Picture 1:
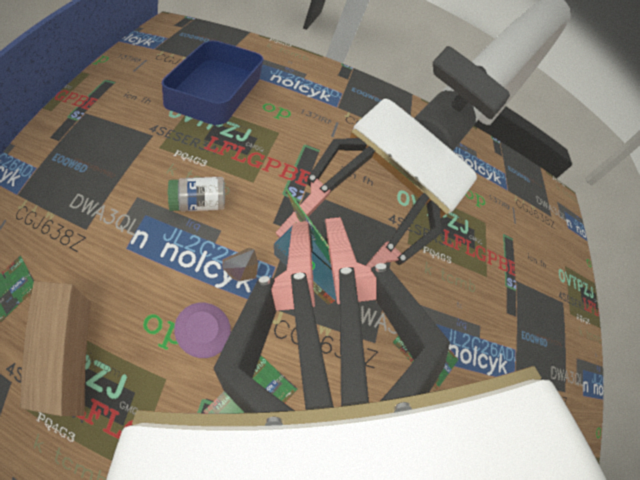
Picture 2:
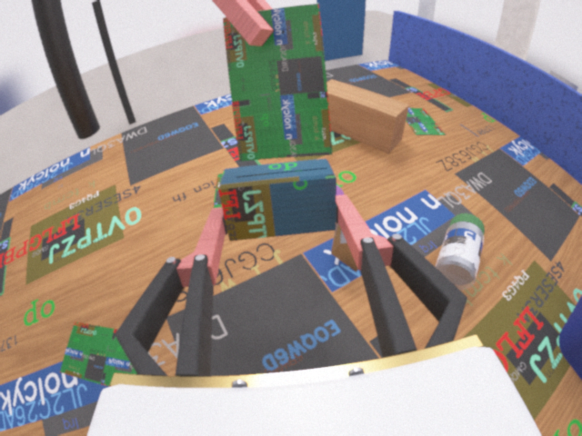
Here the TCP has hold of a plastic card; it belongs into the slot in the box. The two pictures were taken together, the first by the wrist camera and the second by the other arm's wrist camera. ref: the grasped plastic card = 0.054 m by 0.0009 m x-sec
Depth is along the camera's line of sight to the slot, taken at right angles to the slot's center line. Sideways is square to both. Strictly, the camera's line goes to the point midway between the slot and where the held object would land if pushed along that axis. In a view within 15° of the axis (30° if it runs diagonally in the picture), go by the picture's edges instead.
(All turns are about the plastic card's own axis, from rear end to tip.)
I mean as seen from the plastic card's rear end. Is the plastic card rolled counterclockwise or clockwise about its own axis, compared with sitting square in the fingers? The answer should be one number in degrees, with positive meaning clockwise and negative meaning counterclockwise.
-29
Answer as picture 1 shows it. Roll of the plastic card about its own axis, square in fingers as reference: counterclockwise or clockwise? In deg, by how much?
Counterclockwise, 29°
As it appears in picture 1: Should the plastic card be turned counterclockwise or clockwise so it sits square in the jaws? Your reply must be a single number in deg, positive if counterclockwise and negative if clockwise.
-29
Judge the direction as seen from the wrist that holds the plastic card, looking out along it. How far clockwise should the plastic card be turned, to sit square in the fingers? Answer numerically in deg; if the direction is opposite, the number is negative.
29
